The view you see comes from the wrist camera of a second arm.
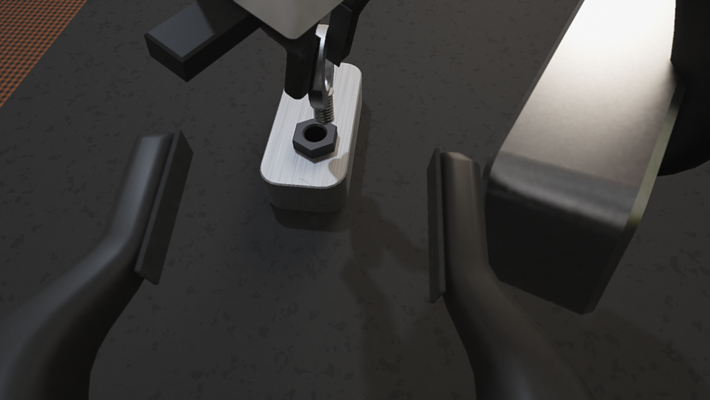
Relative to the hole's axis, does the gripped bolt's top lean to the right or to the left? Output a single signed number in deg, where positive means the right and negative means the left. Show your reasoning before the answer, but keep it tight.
Lower end at (324, 119)
30 mm back along its center line: (320, 43)
If it were straight, that would be at (317, 51)
The difference has a component of 4.2 px to the right
At about 3.1 px/mm, that's 4.2 / 3.1 = 1.4 mm
Its top leans asin(1.4 / 30) = 3° that way, so its lower end points to the left
Final answer: 3
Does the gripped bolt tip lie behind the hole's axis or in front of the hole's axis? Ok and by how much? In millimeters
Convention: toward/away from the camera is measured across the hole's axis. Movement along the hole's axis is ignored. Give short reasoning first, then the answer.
Lower end at (324, 119), hole at (314, 132)
Gap along the axis ≈ 11.7 mm
Pushed straight in, it lands at (326, 140)
Its miss has a component of 8.7 px toward the viewer
Scale that way ≈ 1.83 px/mm
Offset = 8.7 / 1.83 = 4.8 mm
Final answer: in front, 4.8 mm
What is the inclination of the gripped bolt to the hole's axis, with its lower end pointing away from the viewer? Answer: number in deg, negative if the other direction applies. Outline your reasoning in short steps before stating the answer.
Lower end at (324, 119)
30 mm back along its center line: (320, 43)
If it were straight, that would be at (317, 51)
The difference has a component of 7.7 px away from the viewer
At about 1.92 px/mm, that's 7.7 / 1.92 = 4.0 mm
Its top leans asin(4.0 / 30) = 8° that way, so its lower end points toward the viewer
Final answer: -8
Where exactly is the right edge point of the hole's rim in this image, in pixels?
(325, 131)
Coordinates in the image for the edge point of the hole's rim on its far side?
(313, 125)
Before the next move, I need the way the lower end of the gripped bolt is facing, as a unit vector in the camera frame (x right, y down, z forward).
[-0.01, 0.68, 0.74]
